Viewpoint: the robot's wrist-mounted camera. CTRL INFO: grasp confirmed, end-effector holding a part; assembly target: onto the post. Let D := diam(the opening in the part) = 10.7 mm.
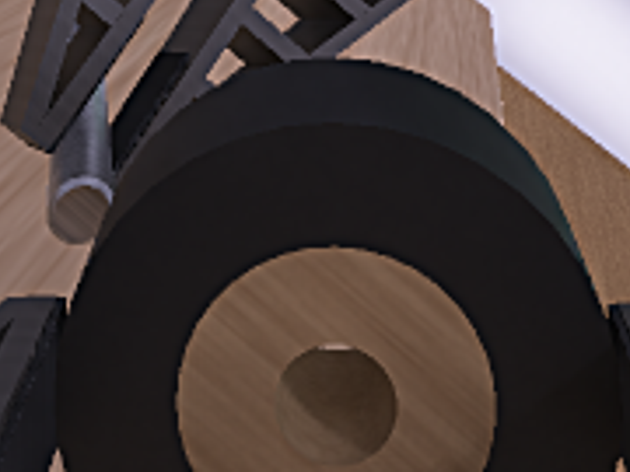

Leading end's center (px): [335, 297]
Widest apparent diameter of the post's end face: 61 px
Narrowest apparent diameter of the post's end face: 53 px
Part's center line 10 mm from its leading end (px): [335, 373]
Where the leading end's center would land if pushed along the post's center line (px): [284, 174]
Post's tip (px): [81, 214]
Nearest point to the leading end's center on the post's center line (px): [83, 355]
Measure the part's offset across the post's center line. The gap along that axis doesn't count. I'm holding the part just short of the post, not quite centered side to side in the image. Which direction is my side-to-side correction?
Leftward.
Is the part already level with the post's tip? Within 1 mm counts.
No
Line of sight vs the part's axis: 35°
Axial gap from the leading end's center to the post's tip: 24.2 mm
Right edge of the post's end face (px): [109, 204]
